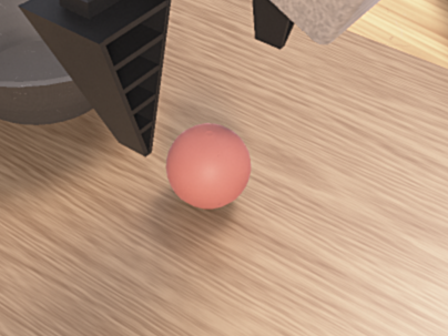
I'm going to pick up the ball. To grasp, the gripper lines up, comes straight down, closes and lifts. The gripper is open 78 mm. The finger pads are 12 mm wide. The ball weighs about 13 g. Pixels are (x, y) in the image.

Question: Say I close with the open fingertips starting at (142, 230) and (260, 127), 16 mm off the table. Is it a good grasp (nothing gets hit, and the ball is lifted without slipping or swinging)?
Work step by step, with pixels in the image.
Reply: Way in: clear.
The fingers overlap it by 18 mm from their tips.
Width at the pads: 33 mm
Once gripped, the pads press on it head-on.
Weight: about 13 g
Center of mass: (208, 166), 2 mm horizontally from the middle of where it's gripped
The pads can hold that.
Answer: Yes.
